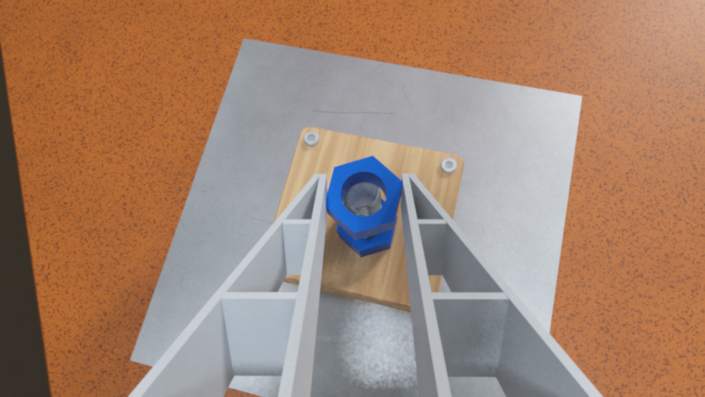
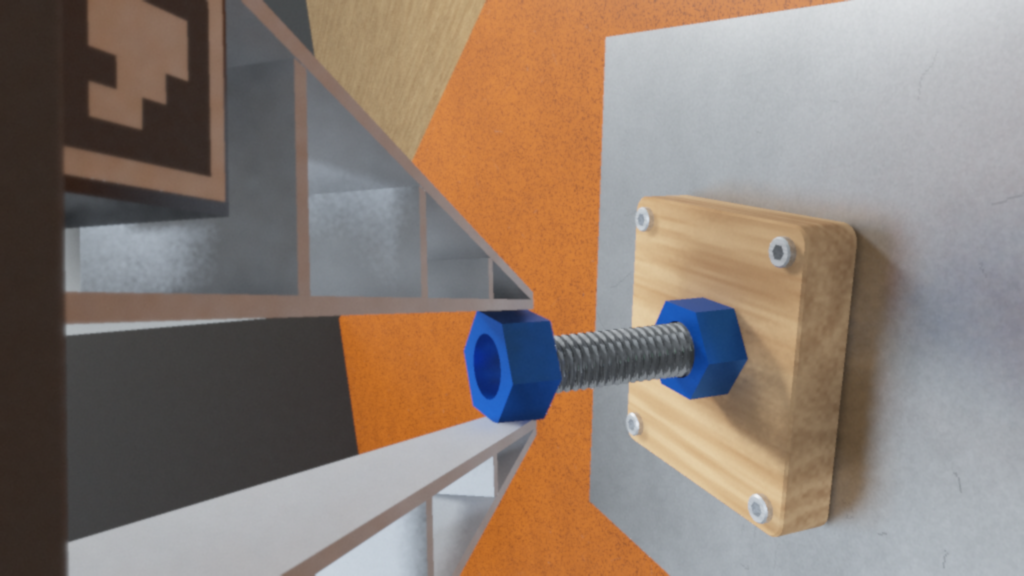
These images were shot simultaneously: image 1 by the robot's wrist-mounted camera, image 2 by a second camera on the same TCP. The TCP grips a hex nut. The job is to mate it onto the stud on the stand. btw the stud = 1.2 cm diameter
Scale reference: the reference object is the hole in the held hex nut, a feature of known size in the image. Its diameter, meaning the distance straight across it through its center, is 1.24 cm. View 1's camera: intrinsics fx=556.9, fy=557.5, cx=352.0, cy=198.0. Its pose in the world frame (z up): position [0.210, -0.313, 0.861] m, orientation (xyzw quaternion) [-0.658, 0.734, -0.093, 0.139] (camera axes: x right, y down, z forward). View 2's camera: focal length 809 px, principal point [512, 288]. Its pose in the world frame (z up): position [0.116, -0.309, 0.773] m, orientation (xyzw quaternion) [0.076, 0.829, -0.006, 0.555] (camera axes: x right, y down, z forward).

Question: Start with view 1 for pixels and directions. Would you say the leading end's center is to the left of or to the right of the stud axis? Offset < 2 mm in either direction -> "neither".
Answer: neither
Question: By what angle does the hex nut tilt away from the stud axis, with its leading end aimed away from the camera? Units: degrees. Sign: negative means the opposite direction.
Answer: 4
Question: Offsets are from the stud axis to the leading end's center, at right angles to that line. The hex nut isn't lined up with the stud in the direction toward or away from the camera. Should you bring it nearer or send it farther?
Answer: Farther
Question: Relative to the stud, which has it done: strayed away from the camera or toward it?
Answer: toward
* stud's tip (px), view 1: [360, 188]
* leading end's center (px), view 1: [364, 203]
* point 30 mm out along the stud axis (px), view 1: [351, 147]
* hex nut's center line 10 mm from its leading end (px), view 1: [363, 193]
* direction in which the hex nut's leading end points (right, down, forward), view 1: [0.05, 0.26, 0.96]
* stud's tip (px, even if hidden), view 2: [536, 366]
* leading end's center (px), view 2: [534, 362]
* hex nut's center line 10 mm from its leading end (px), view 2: [487, 366]
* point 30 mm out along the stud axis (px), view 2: [389, 384]
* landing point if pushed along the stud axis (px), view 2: [546, 360]
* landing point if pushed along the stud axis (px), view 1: [365, 205]
